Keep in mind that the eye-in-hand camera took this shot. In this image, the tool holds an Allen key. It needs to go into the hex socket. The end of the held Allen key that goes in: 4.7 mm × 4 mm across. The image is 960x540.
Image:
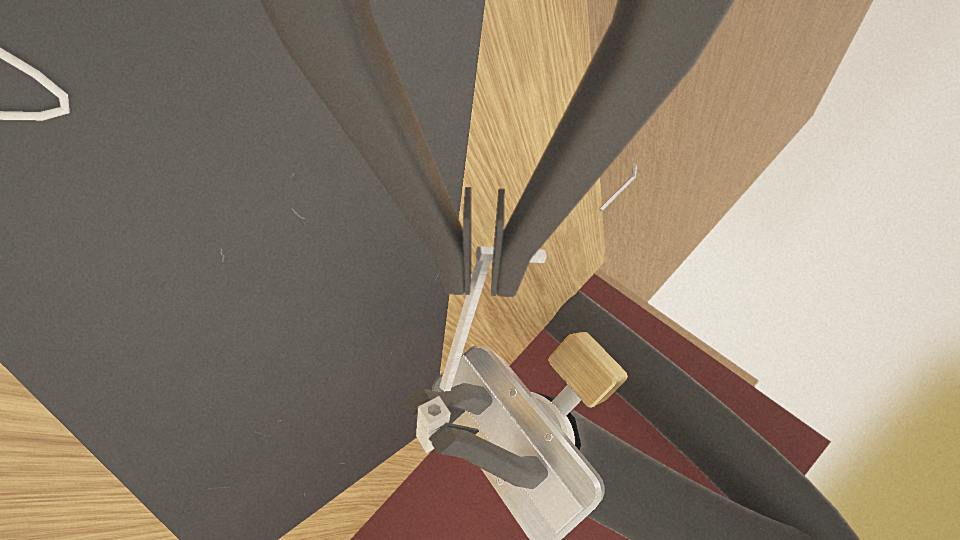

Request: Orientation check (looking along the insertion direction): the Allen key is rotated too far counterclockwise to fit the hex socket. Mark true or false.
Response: False
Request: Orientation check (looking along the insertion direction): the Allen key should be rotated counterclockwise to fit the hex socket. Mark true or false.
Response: True
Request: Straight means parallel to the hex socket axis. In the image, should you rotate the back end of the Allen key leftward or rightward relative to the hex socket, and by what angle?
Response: Leftward, 7°
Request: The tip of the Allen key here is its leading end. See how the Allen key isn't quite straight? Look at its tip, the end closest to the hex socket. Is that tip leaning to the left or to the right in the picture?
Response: Left
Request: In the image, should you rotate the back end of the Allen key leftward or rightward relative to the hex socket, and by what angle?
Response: Leftward, 7°
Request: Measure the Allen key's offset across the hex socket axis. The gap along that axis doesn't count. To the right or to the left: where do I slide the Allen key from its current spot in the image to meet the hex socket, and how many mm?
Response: To the left, 3 mm
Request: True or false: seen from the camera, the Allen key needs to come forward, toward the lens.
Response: False
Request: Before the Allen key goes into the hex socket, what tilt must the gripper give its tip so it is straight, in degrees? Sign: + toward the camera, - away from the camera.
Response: -11°
